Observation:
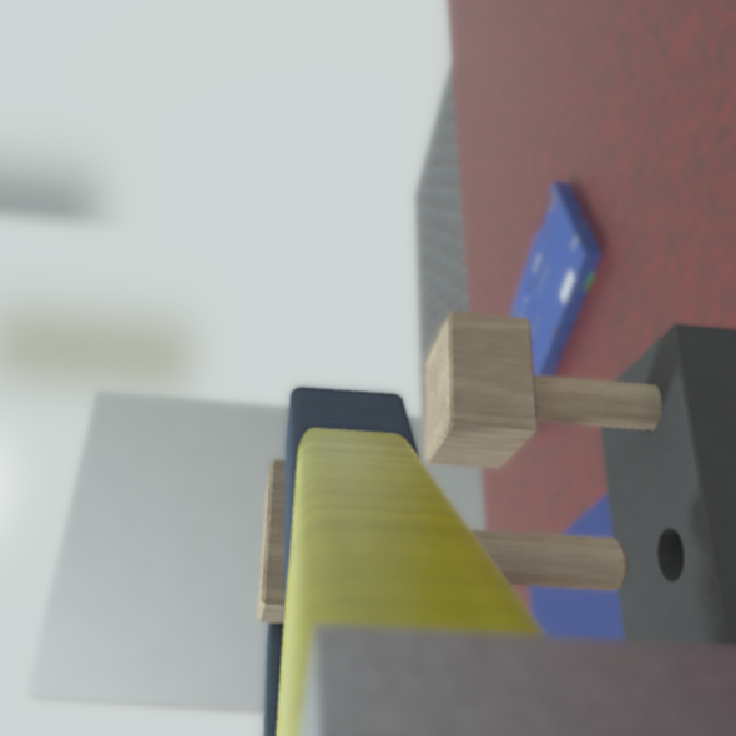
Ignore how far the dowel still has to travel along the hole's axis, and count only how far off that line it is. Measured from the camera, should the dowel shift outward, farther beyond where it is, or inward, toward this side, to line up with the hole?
Outward
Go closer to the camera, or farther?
Farther.
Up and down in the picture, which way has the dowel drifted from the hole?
Down
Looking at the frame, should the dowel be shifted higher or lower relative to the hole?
Higher
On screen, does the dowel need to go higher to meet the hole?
Yes
